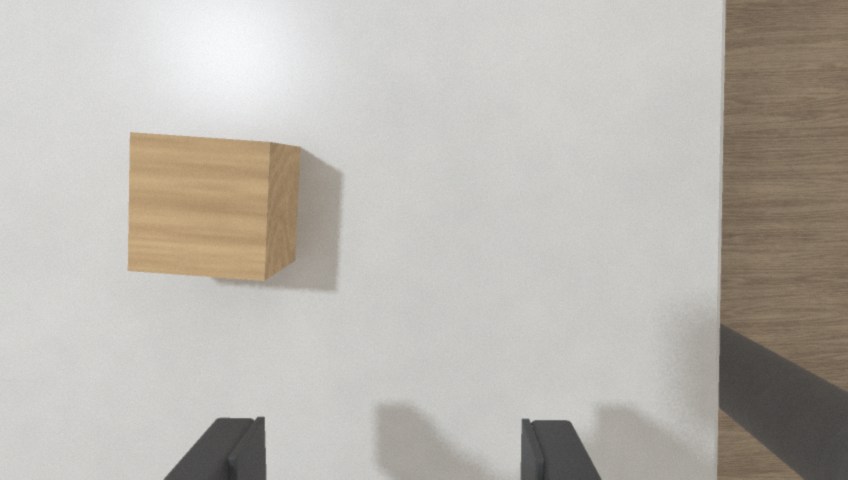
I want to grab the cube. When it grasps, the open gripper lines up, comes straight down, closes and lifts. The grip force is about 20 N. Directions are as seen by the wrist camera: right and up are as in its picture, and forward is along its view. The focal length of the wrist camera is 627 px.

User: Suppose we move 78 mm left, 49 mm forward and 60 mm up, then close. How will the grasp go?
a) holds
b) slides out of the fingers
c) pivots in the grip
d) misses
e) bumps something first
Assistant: e

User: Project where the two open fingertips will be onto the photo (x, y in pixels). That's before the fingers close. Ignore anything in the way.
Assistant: (57, 214) and (247, 215)

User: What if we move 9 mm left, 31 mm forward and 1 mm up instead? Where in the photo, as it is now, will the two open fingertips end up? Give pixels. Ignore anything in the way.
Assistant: (262, 417) and (471, 419)

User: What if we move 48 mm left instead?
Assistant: (62, 459) and (314, 461)

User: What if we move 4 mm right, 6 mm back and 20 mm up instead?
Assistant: (277, 381) and (541, 383)

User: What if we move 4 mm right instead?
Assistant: (282, 461) and (536, 463)
